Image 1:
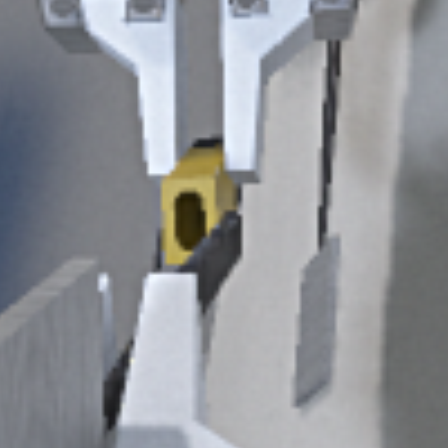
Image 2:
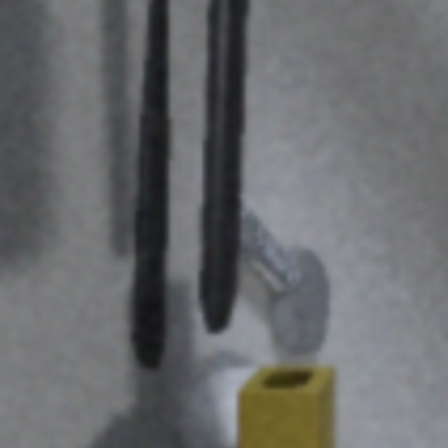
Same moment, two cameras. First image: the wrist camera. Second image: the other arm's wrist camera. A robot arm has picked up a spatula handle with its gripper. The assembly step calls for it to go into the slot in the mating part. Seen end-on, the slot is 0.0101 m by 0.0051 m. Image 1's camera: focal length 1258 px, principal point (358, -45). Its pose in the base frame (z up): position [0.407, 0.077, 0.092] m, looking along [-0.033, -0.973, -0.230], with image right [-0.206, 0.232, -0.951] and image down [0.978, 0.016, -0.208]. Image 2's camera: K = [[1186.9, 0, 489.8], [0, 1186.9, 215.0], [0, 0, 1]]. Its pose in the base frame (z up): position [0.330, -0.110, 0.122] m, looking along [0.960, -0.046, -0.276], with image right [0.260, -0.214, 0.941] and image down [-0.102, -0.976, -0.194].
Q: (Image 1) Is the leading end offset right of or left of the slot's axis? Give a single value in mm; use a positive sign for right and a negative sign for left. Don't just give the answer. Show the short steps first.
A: Leading end at (236, 231), slot at (189, 220)
Gap along the axis ≈ 5.3 mm
Pushed straight in, it lands at (238, 224)
Its miss has a component of 48.8 px right
Scale that way ≈ 6.12 px/mm
Offset = 48.8 / 6.12 = 8.0 mm
Final answer: 8.0
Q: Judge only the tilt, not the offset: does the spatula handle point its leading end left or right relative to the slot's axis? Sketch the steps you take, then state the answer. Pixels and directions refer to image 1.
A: Leading end at (236, 231)
50 mm back along its center line: (177, 310)
If it were straight, that would be at (202, 318)
The difference has a component of 24.6 px left
At about 8.37 px/mm, that's 24.6 / 8.37 = 2.9 mm
Its rear end leans asin(2.9 / 50) = 3° that way, so its leading end points right
Final answer: Right
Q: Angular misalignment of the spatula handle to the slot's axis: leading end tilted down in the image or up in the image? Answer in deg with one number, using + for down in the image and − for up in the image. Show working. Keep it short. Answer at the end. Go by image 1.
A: Leading end at (236, 231)
50 mm back along its center line: (177, 310)
If it were straight, that would be at (202, 318)
The difference has a component of 7.8 px up in the image
At about 8.38 px/mm, that's 7.8 / 8.38 = 0.9 mm
Its rear end leans asin(0.9 / 50) = 1° that way, so its leading end points down in the image
Final answer: 1
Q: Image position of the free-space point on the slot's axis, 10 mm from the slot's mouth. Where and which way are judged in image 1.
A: (182, 233)
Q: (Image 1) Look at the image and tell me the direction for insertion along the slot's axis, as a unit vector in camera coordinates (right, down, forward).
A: [-0.02, 0.01, 1.00]
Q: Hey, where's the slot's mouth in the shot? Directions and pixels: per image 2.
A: (288, 378)
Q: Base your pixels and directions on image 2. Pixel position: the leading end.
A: (217, 329)
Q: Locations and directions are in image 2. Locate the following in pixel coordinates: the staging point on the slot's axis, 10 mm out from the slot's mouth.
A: (286, 288)
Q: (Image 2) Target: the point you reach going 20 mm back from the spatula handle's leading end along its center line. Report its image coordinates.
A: (224, 149)
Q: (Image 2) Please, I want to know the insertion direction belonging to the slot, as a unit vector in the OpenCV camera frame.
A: [0.00, 1.00, 0.08]
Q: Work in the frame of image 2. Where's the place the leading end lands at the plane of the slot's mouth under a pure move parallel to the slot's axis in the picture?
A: (218, 376)
